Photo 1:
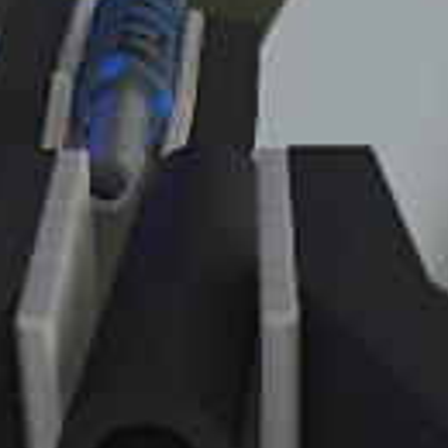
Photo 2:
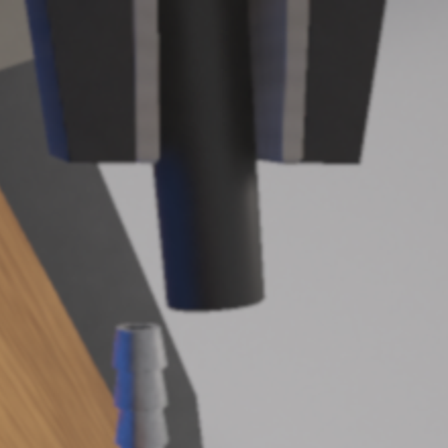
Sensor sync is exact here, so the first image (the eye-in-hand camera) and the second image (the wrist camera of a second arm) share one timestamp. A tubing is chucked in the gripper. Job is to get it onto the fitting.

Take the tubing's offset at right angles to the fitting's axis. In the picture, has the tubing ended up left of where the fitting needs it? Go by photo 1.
No
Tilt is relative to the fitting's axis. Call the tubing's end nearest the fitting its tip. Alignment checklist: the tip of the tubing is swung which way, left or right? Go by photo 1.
right
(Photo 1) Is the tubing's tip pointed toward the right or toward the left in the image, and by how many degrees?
Toward the right, 4.7°
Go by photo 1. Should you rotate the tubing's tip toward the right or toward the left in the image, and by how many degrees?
Toward the left, 4.7°
